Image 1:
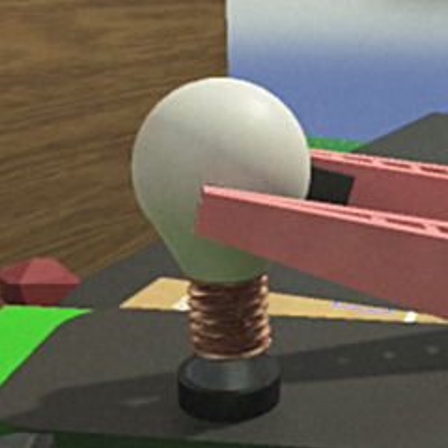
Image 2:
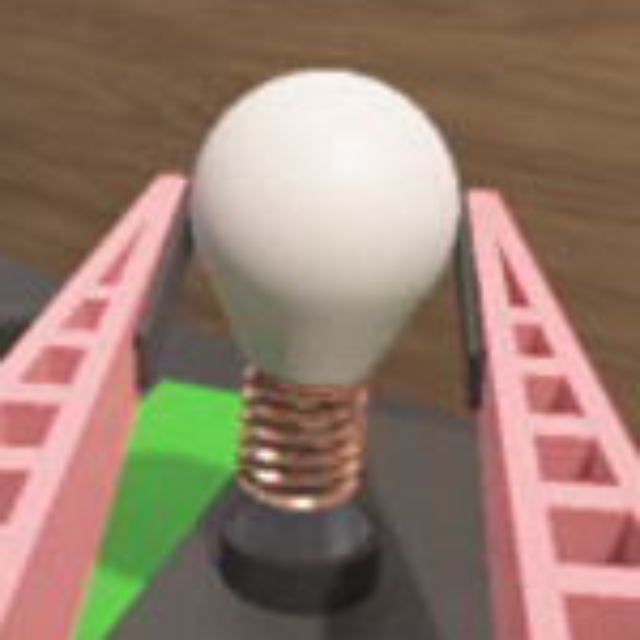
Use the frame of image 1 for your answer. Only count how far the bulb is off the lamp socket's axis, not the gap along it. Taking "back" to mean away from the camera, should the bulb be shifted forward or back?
back
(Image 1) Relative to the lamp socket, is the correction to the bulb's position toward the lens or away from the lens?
Away from the lens
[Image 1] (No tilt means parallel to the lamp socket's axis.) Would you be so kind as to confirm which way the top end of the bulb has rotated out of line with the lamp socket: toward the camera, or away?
Away
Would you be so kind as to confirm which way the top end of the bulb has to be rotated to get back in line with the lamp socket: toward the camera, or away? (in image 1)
Toward
